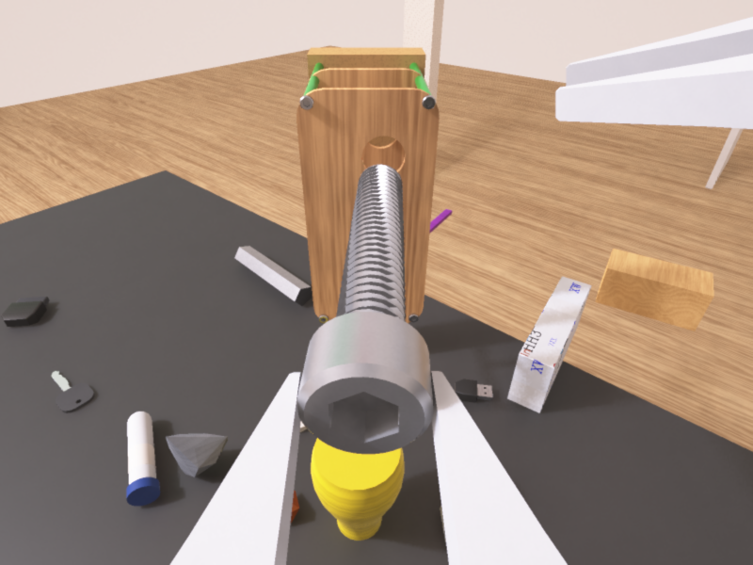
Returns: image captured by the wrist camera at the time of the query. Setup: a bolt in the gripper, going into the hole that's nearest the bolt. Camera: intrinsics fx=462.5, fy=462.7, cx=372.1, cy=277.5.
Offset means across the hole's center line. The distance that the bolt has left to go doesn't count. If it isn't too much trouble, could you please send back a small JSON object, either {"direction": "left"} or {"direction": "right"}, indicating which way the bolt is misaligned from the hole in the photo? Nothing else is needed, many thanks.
{"direction": "left"}

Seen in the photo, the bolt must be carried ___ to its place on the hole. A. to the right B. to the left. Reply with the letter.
A

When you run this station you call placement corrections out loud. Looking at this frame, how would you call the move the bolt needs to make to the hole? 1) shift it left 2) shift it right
2

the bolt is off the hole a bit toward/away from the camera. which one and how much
away, 2.1 mm

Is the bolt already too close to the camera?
No

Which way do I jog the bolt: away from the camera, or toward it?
toward

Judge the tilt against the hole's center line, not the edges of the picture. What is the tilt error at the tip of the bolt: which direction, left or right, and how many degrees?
Right, 3°

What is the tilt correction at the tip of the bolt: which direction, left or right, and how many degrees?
Left, 3°
